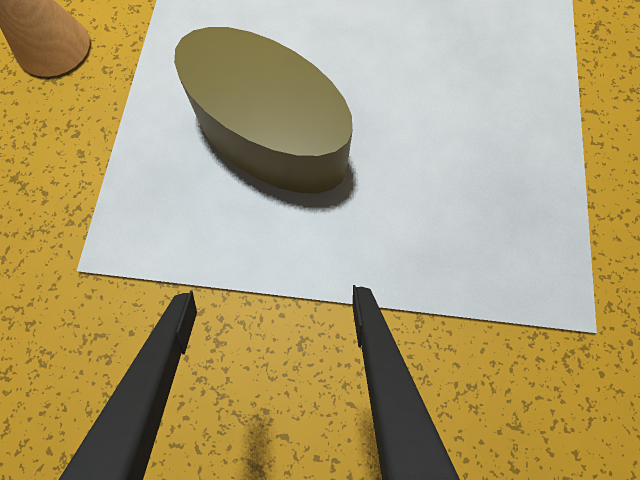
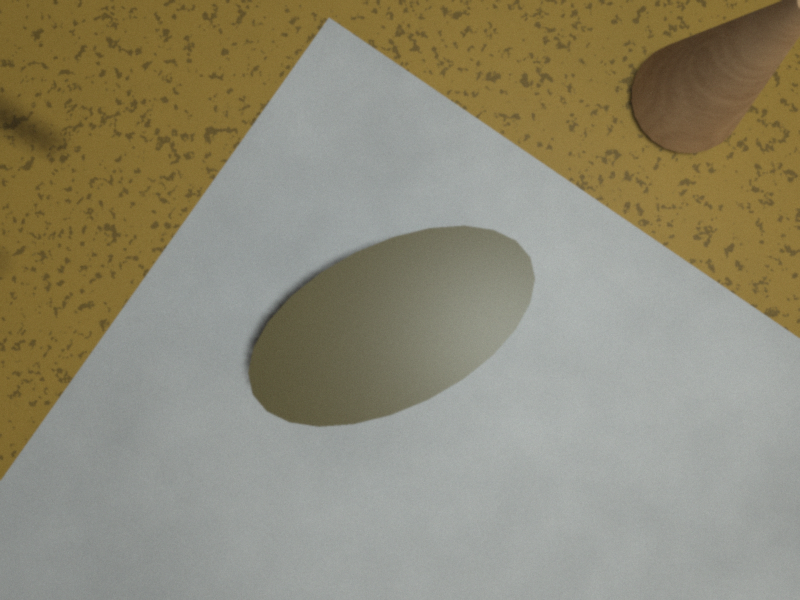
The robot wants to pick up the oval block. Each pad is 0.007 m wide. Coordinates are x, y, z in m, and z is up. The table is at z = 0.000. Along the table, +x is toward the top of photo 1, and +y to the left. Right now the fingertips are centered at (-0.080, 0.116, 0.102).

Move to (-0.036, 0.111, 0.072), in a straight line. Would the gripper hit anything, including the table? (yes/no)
no
